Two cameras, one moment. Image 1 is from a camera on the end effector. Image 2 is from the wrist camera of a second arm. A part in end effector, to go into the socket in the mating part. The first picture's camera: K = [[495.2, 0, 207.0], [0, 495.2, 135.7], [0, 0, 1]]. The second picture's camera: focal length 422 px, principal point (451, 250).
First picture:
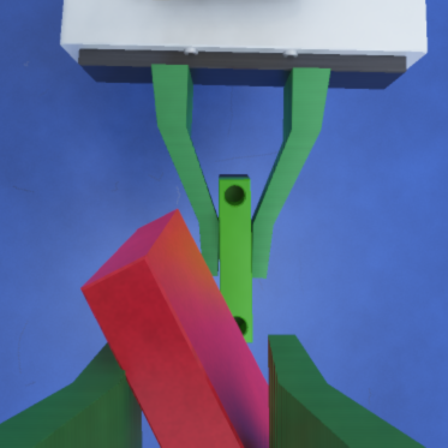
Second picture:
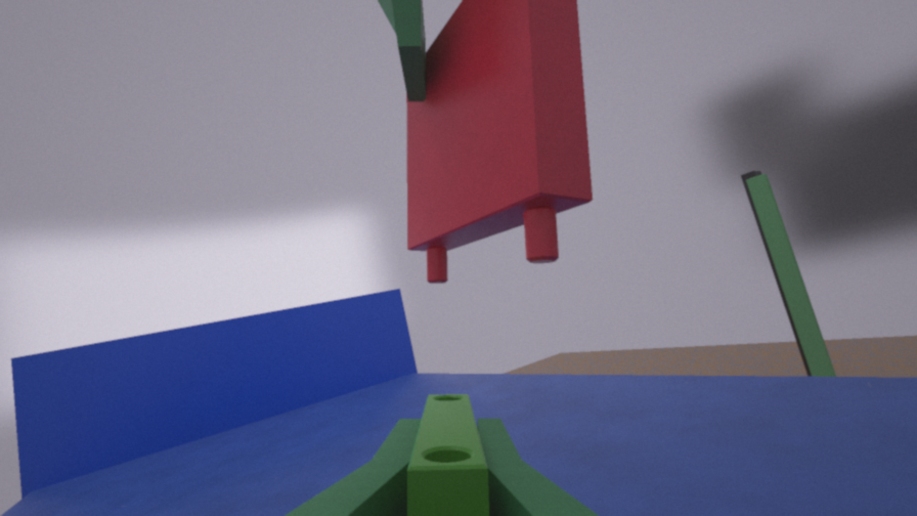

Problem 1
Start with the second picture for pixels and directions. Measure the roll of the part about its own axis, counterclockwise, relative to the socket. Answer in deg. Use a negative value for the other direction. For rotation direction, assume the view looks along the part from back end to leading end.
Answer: 26.4
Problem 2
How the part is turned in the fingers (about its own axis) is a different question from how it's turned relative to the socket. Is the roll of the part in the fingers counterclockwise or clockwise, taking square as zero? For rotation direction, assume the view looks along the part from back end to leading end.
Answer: counterclockwise
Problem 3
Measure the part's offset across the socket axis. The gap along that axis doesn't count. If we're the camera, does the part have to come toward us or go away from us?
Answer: toward us
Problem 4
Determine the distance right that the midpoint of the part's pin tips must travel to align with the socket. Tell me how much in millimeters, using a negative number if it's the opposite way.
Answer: -7.0
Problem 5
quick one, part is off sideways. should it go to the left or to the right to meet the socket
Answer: to the left
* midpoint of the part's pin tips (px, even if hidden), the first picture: (210, 306)
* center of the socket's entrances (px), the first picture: (235, 261)
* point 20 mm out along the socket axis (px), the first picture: (237, 279)
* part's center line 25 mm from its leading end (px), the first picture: (207, 346)
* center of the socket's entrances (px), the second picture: (447, 418)
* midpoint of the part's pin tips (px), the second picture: (479, 274)
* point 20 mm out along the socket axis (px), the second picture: (445, 311)
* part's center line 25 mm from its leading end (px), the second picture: (475, 161)
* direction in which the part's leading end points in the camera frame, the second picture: [0.02, 0.99, -0.16]
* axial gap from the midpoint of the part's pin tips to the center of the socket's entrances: 27.6 mm
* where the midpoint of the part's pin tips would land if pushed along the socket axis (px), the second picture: (483, 411)
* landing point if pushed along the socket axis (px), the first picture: (213, 277)
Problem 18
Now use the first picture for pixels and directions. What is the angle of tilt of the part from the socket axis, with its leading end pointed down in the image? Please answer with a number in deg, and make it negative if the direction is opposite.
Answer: 0.0
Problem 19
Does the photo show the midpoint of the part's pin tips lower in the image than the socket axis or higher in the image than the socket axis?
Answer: lower
